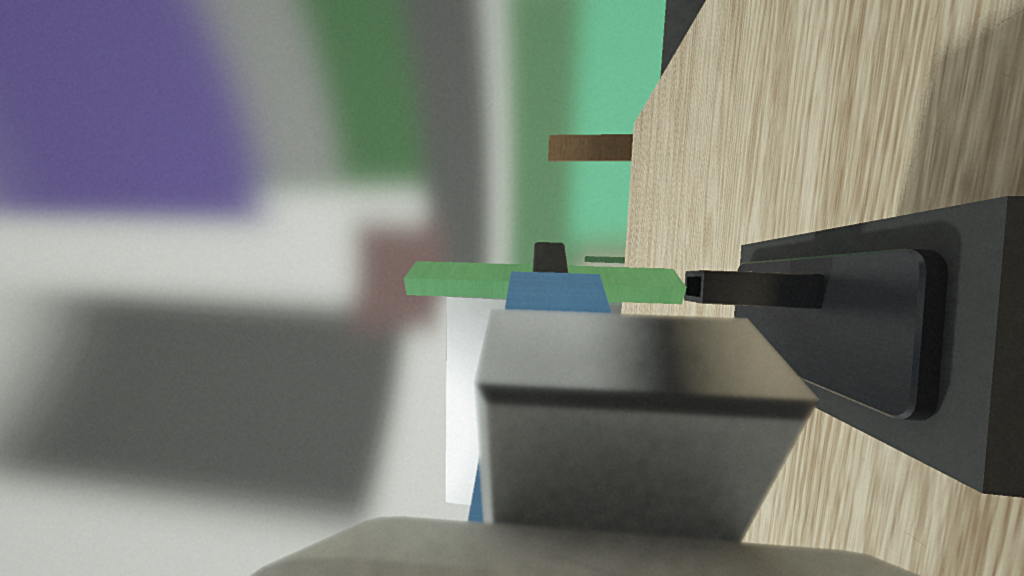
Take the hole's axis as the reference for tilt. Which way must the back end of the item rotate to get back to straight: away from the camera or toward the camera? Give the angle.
Away from the camera, 4°
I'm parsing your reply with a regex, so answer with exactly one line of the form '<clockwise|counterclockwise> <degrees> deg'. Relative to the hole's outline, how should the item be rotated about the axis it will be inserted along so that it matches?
counterclockwise 27 deg
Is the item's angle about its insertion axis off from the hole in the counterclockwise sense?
No.
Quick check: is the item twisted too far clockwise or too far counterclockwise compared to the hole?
clockwise
